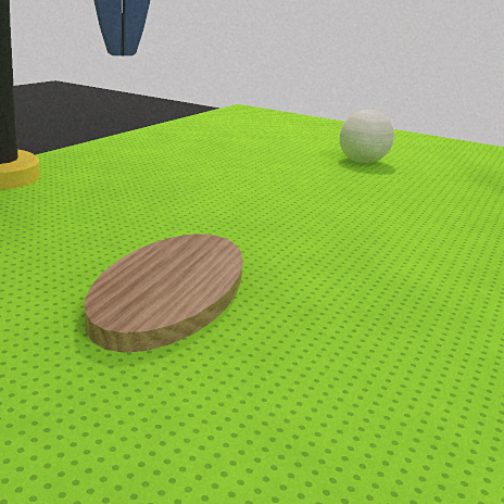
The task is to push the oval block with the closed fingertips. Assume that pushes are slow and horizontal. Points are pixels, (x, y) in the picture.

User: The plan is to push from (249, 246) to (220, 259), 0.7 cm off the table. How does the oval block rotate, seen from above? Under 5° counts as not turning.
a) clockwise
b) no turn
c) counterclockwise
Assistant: b
